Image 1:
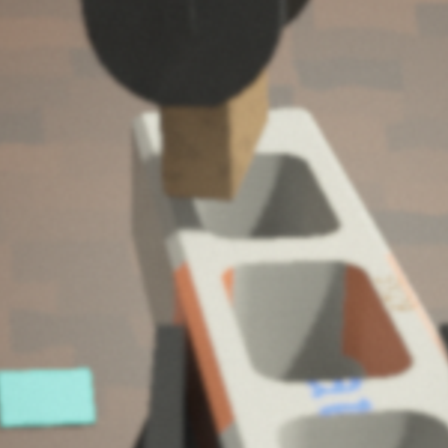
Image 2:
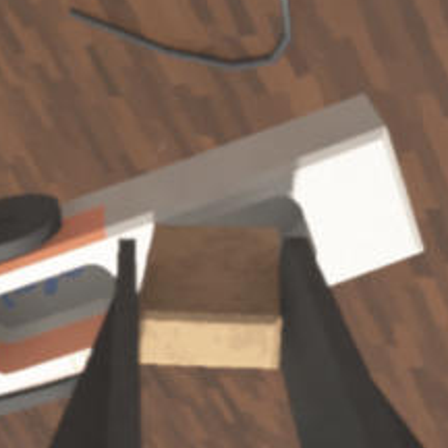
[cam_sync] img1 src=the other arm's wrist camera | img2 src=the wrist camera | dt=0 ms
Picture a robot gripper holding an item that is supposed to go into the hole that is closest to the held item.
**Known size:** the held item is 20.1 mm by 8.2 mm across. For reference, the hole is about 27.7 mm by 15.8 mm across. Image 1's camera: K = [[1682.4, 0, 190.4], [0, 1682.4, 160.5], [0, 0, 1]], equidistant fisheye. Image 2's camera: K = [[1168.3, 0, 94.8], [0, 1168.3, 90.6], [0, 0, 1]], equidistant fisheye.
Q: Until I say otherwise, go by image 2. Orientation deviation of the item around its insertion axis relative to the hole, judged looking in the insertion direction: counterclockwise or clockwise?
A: clockwise
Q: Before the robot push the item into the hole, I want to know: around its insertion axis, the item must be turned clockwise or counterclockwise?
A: Counterclockwise
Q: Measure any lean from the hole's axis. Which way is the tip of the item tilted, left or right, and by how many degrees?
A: Right, 7 degrees
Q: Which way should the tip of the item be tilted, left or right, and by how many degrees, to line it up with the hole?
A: Left, 7 degrees
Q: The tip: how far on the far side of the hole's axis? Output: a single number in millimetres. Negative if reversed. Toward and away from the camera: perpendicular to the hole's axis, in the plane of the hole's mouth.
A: -4.9
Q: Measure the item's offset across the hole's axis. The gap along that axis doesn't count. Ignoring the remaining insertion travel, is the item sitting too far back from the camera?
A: No.
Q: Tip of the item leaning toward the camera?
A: No
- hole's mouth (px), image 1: [258, 193]
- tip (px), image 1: [218, 162]
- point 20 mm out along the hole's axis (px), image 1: [263, 30]
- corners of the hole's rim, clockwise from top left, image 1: [178, 154], [302, 150], [348, 236], [208, 242]
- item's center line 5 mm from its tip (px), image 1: [216, 123]
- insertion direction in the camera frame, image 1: [-0.01, 0.94, 0.35]
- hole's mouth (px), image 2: [232, 257]
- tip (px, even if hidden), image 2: [215, 246]
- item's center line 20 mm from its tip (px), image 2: [210, 302]
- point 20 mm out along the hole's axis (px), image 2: [244, 315]
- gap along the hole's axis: 4.7 mm
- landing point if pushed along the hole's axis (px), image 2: [212, 234]
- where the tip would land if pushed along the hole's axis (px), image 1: [217, 200]
